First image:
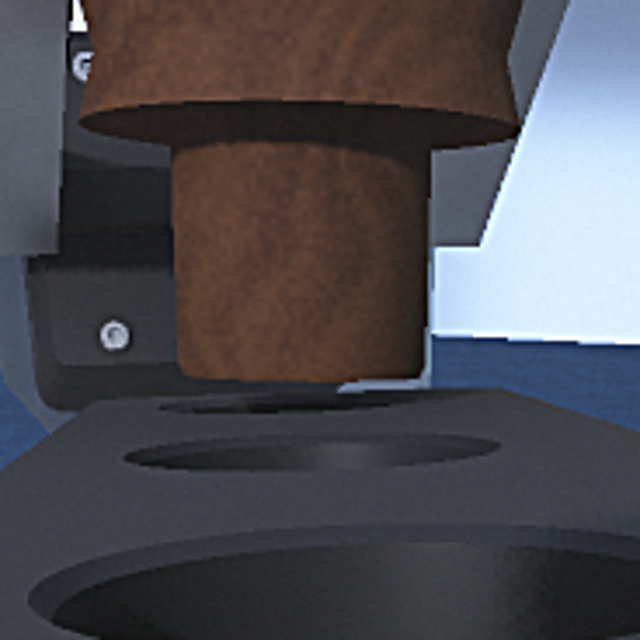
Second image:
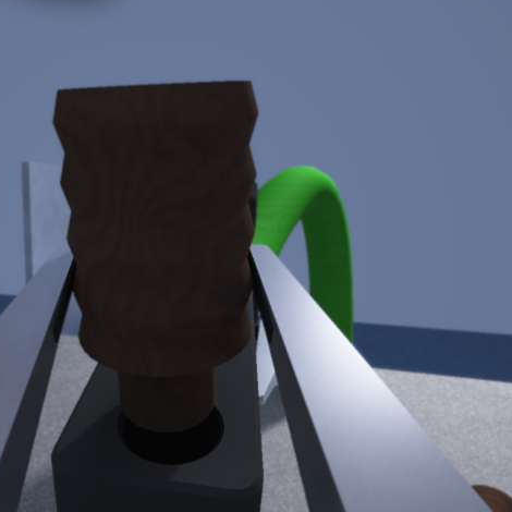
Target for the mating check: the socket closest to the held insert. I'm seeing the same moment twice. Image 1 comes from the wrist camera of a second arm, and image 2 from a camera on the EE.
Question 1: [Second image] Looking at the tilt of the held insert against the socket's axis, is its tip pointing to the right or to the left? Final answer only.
right

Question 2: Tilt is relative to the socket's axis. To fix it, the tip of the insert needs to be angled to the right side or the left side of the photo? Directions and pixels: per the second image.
It needs to be angled to the left side.

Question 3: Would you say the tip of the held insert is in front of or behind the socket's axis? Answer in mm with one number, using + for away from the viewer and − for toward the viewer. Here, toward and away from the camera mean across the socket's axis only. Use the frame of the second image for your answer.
+6.2

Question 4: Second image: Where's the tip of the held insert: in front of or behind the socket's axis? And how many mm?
6.2 mm behind

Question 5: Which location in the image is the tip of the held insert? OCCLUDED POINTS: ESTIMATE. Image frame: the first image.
(302, 376)

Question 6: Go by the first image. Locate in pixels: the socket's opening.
(287, 403)

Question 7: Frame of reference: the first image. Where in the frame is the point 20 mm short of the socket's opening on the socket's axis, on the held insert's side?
(279, 234)

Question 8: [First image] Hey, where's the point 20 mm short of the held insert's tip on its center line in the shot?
(301, 199)

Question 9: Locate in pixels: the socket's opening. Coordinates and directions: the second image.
(170, 422)

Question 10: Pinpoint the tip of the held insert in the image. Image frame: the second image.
(167, 399)

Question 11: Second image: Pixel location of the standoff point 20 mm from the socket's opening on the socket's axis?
(170, 367)

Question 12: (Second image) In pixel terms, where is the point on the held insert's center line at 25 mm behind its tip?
(164, 331)

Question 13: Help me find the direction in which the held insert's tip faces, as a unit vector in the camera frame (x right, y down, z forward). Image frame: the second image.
[0.04, 0.94, 0.34]

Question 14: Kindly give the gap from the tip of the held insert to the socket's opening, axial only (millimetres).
3.5

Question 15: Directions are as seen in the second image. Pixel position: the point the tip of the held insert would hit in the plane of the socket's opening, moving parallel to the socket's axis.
(167, 408)

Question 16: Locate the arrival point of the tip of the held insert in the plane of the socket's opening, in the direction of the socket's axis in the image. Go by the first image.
(303, 405)

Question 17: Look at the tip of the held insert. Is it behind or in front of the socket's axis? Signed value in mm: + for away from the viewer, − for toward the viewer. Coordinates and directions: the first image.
-6.0

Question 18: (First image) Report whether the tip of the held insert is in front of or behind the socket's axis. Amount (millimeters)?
6.0 mm in front
